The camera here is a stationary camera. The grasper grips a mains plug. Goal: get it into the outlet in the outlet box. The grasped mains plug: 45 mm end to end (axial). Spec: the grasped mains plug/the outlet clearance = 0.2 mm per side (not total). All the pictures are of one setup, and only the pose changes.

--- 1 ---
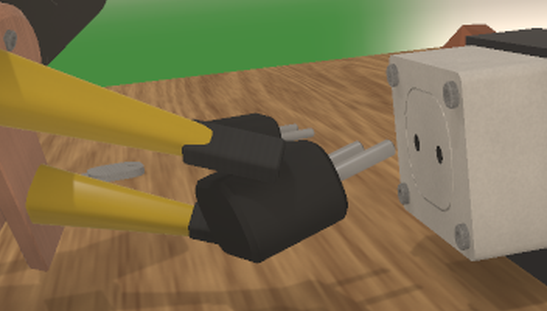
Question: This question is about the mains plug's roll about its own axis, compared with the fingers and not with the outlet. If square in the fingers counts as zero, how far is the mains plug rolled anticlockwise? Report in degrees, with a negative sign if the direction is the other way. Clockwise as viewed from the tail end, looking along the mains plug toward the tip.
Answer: -32
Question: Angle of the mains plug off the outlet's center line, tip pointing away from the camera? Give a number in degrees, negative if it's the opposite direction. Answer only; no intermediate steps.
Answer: 10
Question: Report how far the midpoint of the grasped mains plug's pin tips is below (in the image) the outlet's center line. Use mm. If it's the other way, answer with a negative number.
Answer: -2.4
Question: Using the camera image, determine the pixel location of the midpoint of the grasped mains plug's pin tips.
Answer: (376, 146)
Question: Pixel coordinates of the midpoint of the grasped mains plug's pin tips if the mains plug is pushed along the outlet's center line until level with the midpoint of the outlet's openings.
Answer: (425, 139)

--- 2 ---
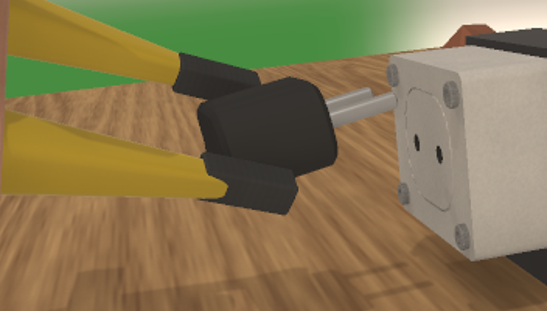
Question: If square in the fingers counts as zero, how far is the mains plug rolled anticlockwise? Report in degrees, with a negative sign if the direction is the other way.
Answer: 26
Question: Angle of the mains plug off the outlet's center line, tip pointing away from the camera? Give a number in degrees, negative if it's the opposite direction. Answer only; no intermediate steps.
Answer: 2
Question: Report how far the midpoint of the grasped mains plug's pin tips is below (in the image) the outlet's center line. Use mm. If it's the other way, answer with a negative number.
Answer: -14.9
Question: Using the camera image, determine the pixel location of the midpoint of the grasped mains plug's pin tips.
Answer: (382, 96)
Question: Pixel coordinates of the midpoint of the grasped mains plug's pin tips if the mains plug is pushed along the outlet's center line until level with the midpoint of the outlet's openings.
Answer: (423, 91)
